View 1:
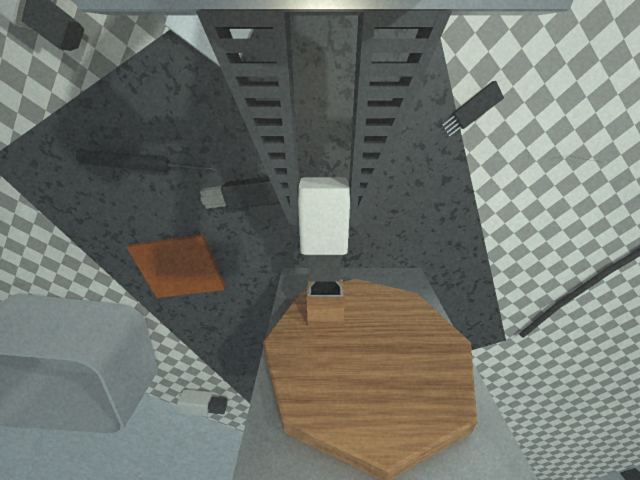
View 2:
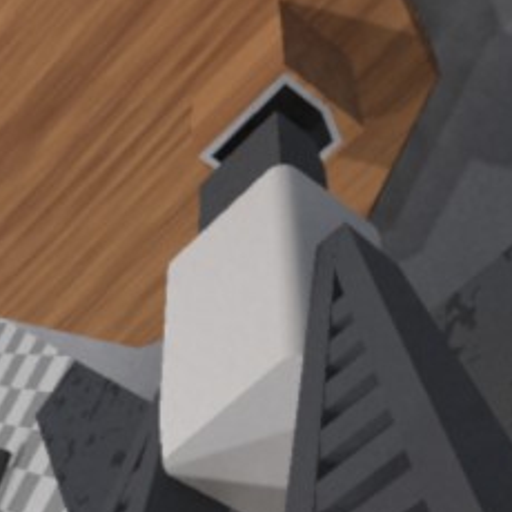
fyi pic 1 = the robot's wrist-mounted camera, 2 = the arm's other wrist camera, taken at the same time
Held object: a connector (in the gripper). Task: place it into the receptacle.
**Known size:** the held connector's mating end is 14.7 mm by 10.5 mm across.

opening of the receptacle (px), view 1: [325, 288]
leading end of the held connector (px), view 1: [324, 275]
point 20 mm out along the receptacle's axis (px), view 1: [325, 256]
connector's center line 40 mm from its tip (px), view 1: [324, 199]
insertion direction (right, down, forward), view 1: [0.00, 0.87, 0.49]
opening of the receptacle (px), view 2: [277, 143]
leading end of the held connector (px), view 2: [268, 169]
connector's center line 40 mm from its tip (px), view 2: [282, 392]
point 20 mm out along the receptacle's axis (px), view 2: [284, 230]
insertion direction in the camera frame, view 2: [-0.09, -0.60, 0.80]
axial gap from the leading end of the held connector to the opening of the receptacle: 10.5 mm
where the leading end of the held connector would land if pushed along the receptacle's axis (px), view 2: [265, 126]
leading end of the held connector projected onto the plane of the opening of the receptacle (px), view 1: [324, 291]
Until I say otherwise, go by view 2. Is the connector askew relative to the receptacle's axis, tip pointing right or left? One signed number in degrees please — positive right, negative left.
0
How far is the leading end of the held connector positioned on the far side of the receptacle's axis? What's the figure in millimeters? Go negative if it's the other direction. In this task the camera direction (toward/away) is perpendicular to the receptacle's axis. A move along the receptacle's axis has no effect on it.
-2.7
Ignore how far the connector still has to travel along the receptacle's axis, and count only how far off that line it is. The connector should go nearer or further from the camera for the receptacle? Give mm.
Further, 2.7 mm.
